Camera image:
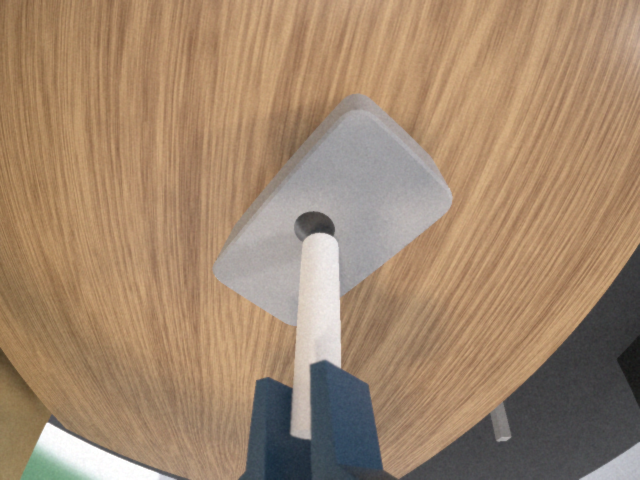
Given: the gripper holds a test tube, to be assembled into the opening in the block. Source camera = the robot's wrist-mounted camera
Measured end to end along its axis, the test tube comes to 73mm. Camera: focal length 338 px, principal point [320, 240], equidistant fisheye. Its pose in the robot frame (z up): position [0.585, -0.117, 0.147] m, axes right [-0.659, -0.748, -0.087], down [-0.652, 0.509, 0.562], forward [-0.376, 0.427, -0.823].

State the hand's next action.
Swing the test tube's back end 5.5° left and 9.8° towards the camera, pivoting on its tip. Move the test tube 3.3 mm left and 4.1 mm towards the camera. Then guide it straight in.

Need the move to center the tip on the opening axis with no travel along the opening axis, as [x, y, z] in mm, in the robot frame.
[5.2, -1.0, 0.0]

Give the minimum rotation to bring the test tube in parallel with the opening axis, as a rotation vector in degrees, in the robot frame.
[4, 11, 0]

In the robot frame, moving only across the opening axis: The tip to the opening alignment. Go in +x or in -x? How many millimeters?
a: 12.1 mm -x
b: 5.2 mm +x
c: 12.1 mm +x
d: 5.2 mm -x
b
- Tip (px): [320, 244]
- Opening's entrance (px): [314, 229]
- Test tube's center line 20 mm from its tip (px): [319, 284]
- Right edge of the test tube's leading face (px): [336, 245]
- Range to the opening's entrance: 13.4 cm
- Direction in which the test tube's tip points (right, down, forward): [0.02, -0.70, 0.71]
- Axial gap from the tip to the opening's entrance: 3.7 mm
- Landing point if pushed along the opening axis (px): [321, 239]
